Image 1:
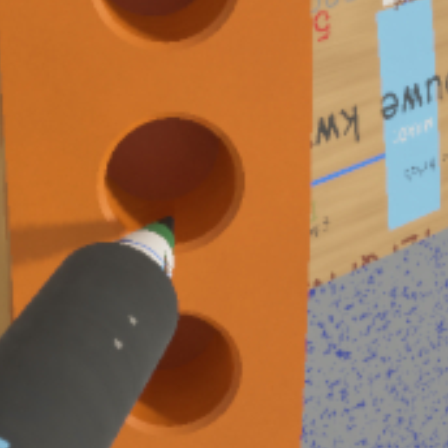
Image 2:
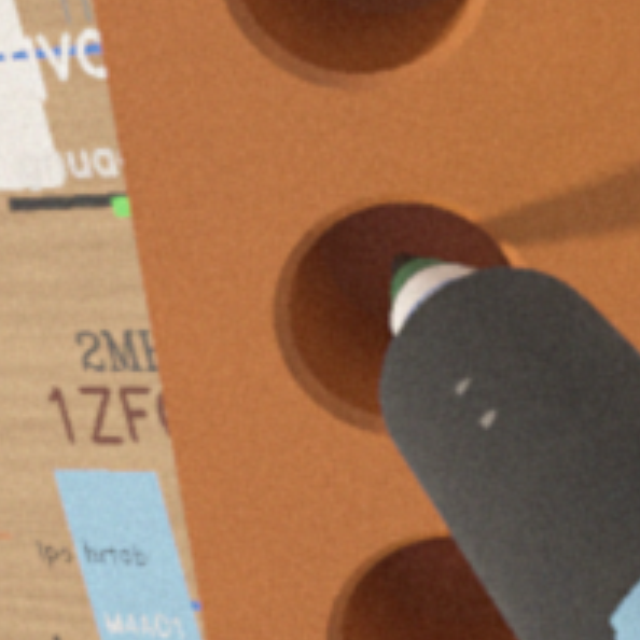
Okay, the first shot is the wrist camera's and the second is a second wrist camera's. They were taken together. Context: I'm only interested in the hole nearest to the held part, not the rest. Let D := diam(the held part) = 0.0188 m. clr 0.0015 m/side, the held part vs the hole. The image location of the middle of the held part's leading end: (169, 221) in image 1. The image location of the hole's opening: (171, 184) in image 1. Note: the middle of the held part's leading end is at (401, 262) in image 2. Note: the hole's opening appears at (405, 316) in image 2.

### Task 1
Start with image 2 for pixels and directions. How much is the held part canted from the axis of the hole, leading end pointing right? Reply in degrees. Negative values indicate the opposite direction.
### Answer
-16.4

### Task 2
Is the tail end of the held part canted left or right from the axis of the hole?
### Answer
right

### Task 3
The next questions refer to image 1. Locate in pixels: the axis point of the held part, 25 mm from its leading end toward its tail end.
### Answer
(130, 279)

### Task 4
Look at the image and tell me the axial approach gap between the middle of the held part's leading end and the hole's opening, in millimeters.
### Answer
1.4 mm

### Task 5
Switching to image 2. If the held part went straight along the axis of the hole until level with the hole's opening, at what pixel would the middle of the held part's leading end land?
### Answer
(403, 257)

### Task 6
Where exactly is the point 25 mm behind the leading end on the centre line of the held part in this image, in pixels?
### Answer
(469, 345)

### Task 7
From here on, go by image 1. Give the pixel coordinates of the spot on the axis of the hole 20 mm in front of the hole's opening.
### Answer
(182, 225)

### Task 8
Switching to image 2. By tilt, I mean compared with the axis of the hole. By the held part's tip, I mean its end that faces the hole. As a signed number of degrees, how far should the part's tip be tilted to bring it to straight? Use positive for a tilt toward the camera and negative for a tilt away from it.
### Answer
+7.4°

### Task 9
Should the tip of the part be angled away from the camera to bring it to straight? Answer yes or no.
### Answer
no

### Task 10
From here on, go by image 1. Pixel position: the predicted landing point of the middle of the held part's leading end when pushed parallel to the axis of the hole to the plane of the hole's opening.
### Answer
(168, 218)

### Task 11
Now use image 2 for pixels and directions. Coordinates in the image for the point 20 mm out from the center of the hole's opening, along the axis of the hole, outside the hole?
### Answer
(385, 401)

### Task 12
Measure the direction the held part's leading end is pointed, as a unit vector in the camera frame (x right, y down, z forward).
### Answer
[-0.38, -0.22, 0.90]

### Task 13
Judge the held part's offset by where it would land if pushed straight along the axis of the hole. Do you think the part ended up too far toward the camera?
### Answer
Yes

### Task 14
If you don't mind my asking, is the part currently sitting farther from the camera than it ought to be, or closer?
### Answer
closer
